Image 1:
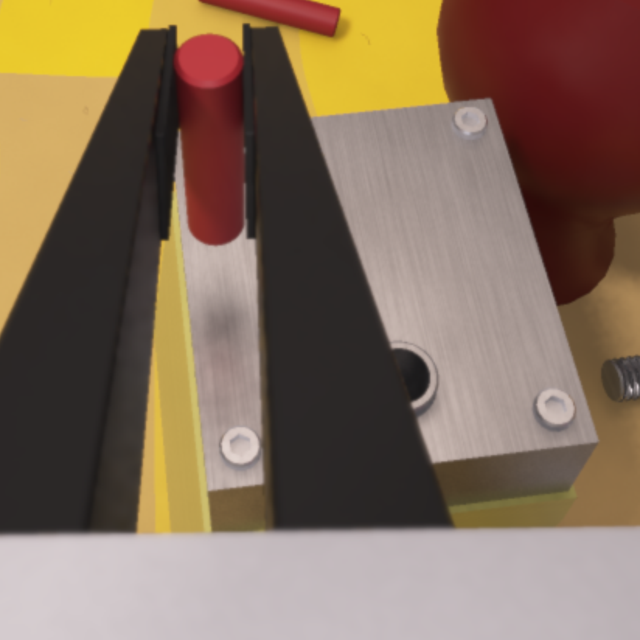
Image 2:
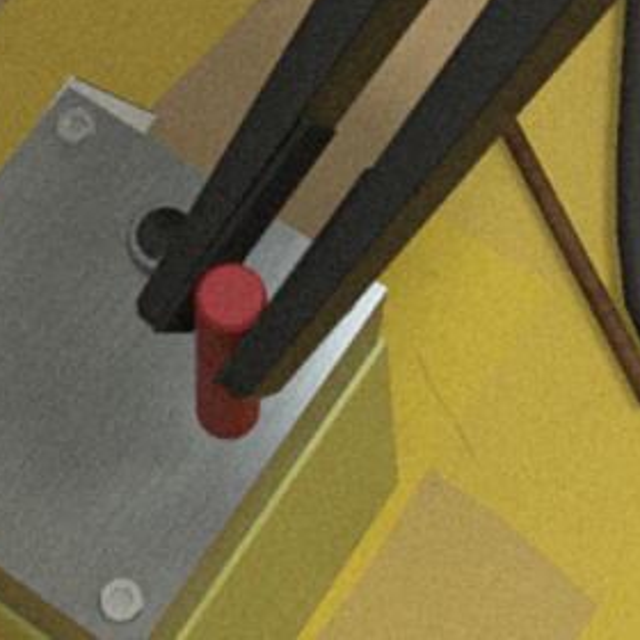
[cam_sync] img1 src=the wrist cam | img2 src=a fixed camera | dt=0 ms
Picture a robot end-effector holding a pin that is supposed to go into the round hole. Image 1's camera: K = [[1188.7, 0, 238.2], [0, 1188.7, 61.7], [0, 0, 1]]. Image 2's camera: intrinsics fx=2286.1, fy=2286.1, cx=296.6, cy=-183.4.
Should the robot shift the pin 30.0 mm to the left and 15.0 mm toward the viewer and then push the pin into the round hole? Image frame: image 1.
Not yet. That move goes the wrong way. Shift the pin 30.0 mm to the right and 15.0 mm toward the viewer. Then slide it straight in.
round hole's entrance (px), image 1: (400, 375)
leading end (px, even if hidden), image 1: (216, 222)
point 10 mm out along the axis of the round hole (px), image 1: (407, 347)
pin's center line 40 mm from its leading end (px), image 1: (208, 60)
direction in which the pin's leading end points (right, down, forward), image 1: [0.01, 0.62, 0.79]
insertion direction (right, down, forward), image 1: [0.01, 0.62, 0.79]
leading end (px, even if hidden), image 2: (227, 410)
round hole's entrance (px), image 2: (166, 234)
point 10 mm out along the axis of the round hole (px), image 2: (165, 206)
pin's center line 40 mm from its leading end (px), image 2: (231, 297)
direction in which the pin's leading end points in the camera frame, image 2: [-0.04, 0.56, 0.83]
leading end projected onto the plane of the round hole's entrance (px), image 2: (226, 447)
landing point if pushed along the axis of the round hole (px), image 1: (218, 270)
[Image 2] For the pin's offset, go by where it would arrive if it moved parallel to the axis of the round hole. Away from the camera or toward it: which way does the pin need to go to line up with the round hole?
away
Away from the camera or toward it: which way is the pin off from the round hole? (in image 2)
toward
